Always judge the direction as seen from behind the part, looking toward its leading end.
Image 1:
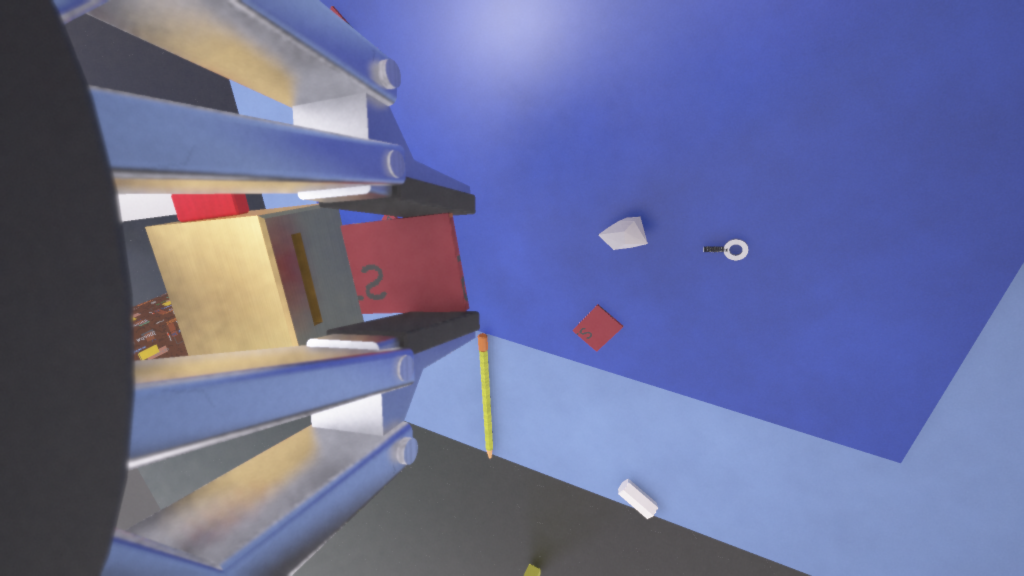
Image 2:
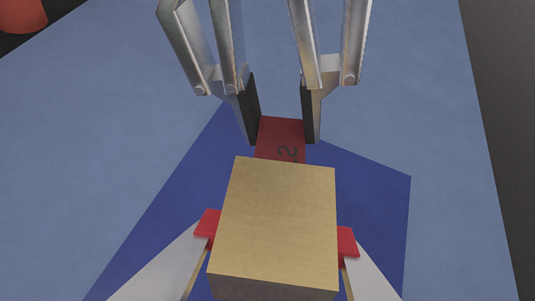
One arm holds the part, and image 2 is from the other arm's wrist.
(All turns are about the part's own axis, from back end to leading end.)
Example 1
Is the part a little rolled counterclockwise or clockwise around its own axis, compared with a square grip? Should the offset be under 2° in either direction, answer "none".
Counterclockwise
